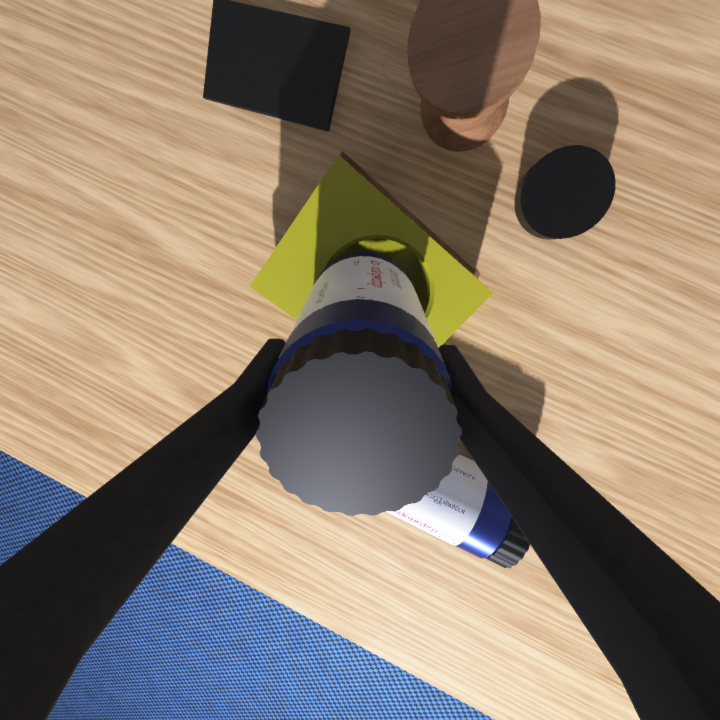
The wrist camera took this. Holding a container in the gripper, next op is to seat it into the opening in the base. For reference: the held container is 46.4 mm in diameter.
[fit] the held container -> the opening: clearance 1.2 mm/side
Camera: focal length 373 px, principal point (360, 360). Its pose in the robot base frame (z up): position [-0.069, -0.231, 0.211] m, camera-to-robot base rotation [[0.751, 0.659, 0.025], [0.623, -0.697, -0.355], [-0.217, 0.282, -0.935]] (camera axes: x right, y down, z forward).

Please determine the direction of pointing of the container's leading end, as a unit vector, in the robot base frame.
[-0.26, 0.01, -0.97]

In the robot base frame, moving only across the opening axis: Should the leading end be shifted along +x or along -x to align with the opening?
+x

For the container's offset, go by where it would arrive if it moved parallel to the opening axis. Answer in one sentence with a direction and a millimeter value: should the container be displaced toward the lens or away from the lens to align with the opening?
It should be displaced 2.8 mm toward the lens.

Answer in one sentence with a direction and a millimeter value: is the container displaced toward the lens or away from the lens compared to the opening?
It is displaced 2.8 mm away from the lens.

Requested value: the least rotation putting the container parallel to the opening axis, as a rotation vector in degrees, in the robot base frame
[0, 0, 0]

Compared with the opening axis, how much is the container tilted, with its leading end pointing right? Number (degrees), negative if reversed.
0

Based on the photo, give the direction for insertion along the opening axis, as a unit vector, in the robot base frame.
[-0.25, 0.00, -0.97]
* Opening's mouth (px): (376, 295)
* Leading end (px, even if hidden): (363, 302)
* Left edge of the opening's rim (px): (322, 296)
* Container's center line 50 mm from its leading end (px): (361, 349)
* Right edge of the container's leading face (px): (410, 301)
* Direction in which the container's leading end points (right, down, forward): [0.02, -0.45, 0.89]
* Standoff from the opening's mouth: 1.8 mm
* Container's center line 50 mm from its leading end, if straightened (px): (362, 348)
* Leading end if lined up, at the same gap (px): (376, 296)
